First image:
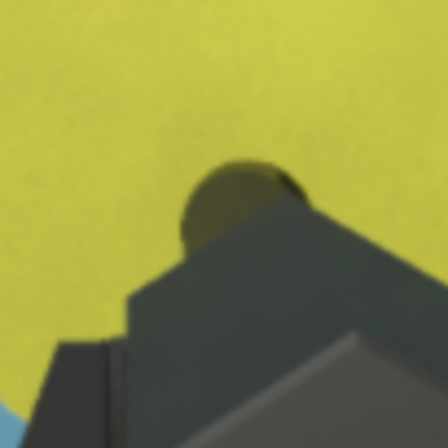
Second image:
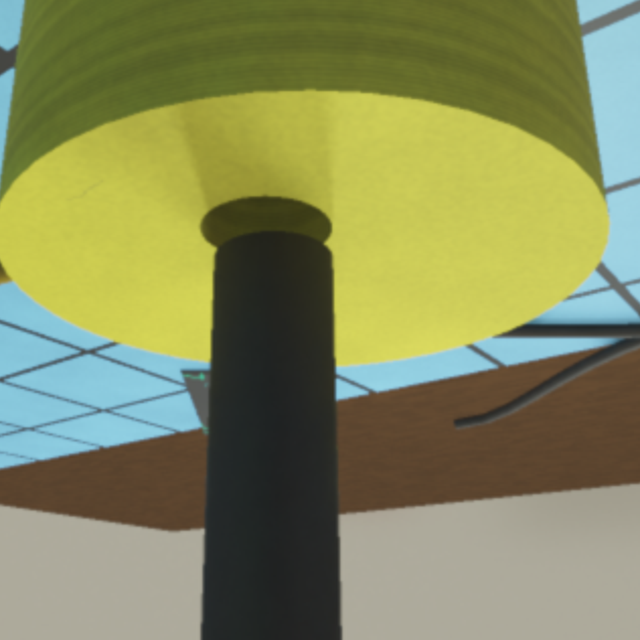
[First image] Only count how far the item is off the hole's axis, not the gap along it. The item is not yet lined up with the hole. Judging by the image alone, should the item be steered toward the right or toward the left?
Toward the right
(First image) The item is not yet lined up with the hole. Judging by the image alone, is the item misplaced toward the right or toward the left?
Toward the left
